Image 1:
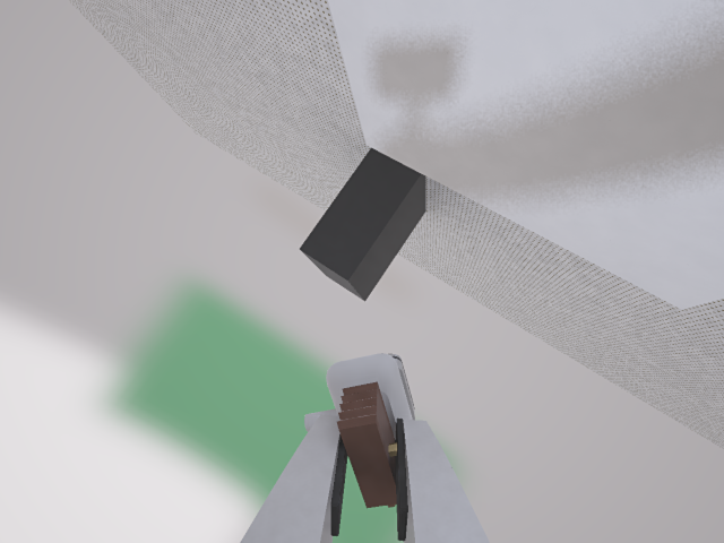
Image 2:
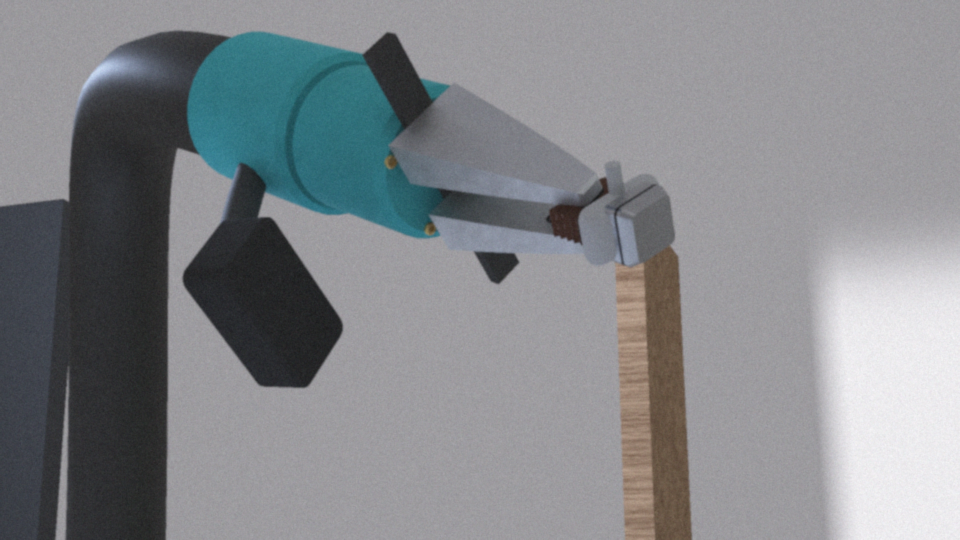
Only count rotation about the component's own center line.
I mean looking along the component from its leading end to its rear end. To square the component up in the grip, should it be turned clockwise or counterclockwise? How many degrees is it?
Counterclockwise, 17°
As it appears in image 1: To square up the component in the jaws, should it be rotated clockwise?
Yes
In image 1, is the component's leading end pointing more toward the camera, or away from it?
Away
